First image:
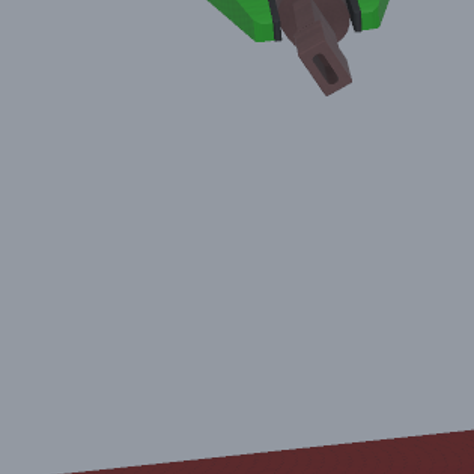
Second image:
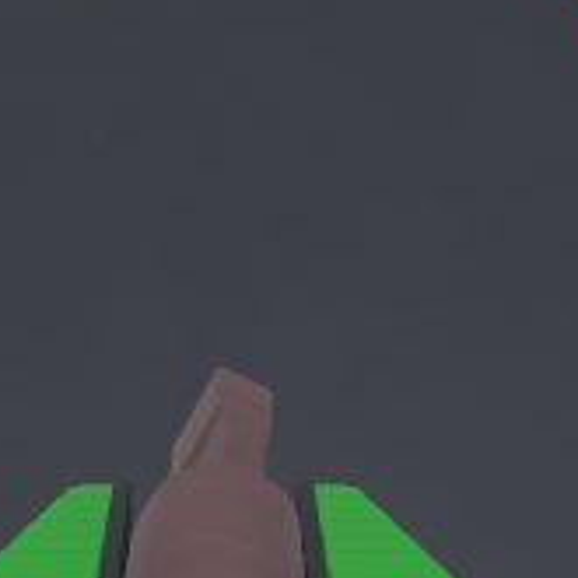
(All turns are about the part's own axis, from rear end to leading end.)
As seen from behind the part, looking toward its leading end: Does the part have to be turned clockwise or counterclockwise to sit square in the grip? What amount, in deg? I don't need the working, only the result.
Counterclockwise, 26 degrees

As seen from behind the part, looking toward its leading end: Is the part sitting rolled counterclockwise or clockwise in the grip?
Clockwise

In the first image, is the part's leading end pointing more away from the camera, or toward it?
Toward

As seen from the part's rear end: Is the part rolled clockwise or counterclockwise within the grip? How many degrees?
Clockwise, 26 degrees

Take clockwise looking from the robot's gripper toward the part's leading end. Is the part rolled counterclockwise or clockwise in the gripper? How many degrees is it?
Clockwise, 26 degrees

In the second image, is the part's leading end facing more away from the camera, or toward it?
Away
